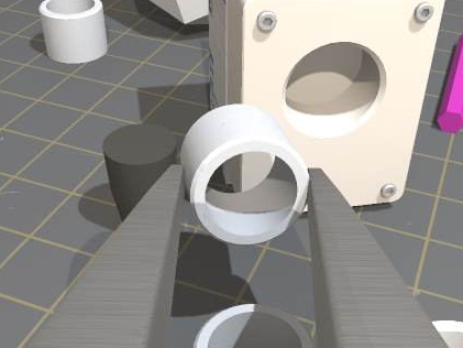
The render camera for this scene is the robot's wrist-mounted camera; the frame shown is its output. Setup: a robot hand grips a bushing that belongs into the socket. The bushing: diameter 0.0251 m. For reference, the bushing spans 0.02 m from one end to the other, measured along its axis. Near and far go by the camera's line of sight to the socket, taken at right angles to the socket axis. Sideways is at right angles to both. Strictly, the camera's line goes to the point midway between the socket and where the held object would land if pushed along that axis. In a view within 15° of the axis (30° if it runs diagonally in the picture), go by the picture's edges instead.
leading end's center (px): (234, 155)
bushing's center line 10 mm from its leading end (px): (242, 174)
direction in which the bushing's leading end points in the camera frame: [-0.21, -0.44, 0.87]
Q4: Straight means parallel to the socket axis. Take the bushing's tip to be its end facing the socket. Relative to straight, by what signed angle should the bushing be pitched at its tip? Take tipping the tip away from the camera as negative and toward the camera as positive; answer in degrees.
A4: +10.7°
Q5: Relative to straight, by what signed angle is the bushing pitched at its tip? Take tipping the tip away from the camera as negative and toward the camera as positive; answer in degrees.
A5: -10.7°
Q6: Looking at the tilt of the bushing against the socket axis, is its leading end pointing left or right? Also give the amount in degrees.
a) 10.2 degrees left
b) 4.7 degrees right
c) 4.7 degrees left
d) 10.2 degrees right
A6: c
